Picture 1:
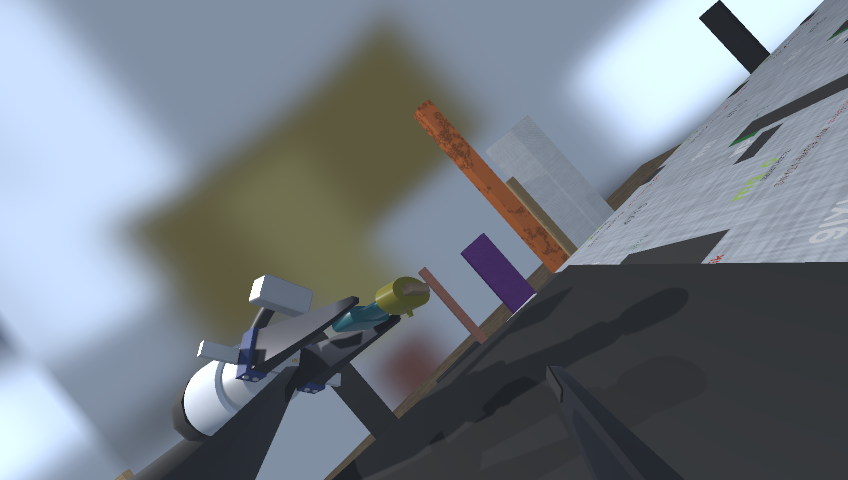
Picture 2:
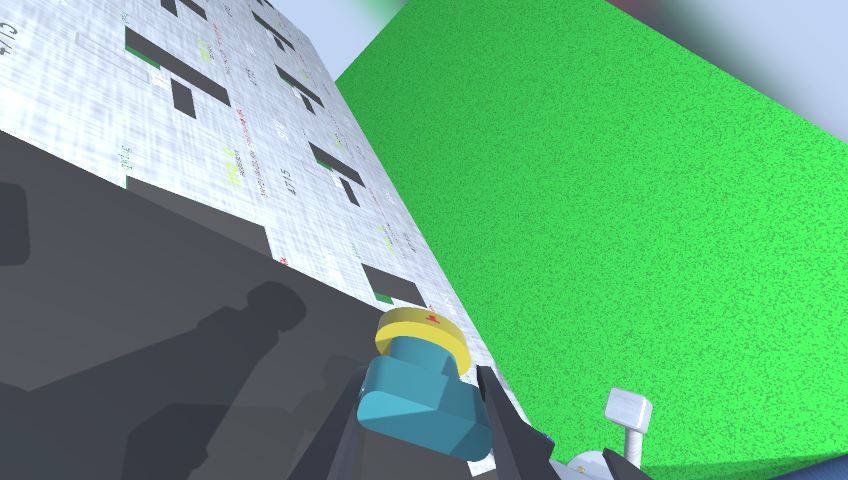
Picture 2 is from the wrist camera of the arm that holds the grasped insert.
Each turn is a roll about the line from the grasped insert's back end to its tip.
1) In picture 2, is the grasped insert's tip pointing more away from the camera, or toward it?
Away

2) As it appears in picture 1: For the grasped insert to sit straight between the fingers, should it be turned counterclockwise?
No

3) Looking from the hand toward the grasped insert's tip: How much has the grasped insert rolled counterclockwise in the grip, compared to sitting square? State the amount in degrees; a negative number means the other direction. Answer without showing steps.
-21
